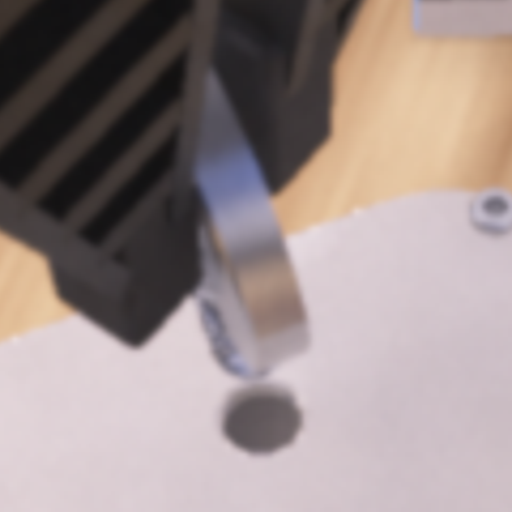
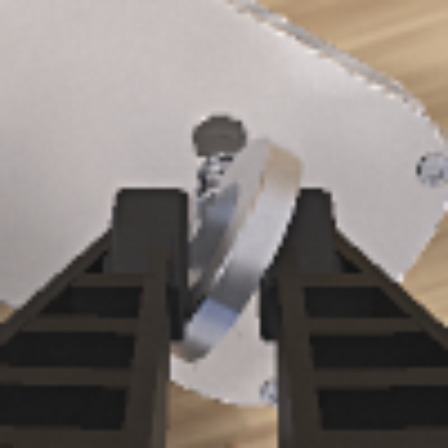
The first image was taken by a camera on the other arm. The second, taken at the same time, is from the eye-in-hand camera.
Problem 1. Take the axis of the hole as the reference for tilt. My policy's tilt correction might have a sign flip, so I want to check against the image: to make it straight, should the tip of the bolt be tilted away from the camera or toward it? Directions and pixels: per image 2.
The tip should be tilted toward the camera.

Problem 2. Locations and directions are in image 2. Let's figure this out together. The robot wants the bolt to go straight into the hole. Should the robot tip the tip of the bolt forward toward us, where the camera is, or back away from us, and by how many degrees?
Forward toward us, 2 degrees.

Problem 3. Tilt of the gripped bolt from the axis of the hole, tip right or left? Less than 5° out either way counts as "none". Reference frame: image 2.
none

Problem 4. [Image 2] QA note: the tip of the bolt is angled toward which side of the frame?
Right
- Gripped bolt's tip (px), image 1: [251, 346]
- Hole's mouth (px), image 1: [261, 416]
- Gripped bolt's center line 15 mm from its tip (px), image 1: [217, 220]
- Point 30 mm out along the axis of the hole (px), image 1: [220, 160]
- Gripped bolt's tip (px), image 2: [223, 176]
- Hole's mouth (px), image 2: [219, 142]
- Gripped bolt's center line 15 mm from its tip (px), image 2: [223, 235]
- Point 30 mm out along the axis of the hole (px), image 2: [234, 264]
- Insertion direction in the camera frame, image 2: [-0.06, -0.37, 0.93]
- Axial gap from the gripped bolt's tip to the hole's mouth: 10 mm
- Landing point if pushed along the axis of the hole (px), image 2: [219, 142]
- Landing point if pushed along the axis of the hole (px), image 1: [262, 416]
